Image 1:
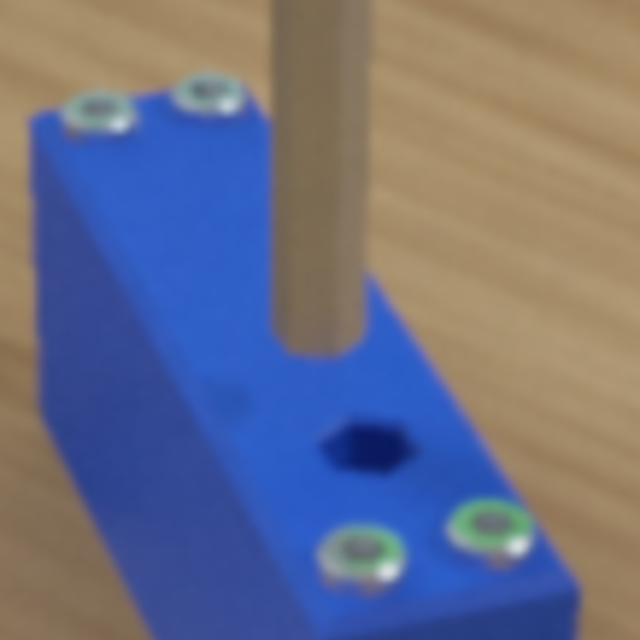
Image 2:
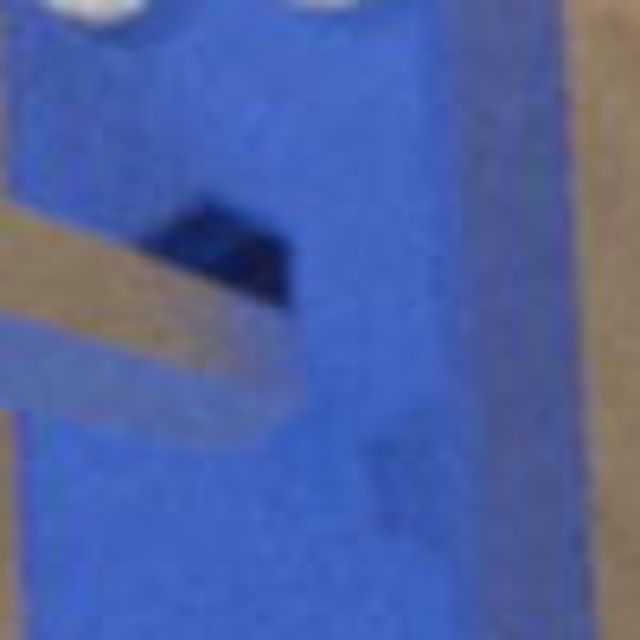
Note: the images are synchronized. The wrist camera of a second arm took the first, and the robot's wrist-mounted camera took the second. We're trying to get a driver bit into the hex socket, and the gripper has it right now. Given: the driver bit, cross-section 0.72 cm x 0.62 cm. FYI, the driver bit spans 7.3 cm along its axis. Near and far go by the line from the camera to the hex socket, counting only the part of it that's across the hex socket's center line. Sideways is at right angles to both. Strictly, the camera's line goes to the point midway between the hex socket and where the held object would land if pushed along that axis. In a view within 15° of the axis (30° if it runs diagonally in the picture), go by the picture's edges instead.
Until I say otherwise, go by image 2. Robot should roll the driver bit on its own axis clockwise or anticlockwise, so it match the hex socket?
clockwise

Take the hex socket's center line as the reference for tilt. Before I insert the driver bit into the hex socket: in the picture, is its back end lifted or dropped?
Dropped

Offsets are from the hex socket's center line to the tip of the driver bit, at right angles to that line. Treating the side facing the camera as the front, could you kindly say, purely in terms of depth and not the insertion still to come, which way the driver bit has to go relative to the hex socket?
Toward the back

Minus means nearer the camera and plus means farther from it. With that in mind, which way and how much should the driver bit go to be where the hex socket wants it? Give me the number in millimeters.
+4.5 mm

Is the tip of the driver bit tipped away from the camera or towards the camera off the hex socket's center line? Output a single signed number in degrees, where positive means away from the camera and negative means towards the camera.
1
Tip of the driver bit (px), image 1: (317, 340)
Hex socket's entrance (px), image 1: (367, 444)
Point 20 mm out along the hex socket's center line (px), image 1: (376, 217)
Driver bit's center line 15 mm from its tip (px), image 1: (319, 162)
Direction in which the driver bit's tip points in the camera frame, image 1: [0.02, 0.77, 0.64]
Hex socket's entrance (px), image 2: (211, 286)
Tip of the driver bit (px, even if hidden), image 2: (229, 372)
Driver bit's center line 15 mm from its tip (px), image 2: (118, 337)
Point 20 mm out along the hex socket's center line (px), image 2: (62, 206)
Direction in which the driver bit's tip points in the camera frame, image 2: [0.03, 0.04, 1.00]
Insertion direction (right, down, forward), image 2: [0.03, 0.08, 1.00]
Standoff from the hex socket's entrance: 7.0 mm
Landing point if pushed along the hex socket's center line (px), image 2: (273, 391)
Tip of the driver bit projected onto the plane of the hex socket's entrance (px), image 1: (315, 416)

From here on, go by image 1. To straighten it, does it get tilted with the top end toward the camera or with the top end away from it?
Top toward

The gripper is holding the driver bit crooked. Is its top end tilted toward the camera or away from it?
away
